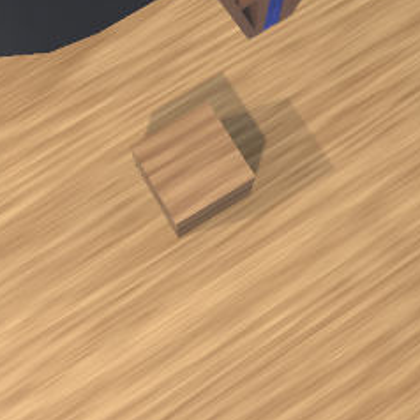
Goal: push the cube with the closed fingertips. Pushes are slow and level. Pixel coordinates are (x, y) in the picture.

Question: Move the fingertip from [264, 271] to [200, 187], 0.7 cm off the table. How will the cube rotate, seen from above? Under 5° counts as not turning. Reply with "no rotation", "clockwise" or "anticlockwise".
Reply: no rotation
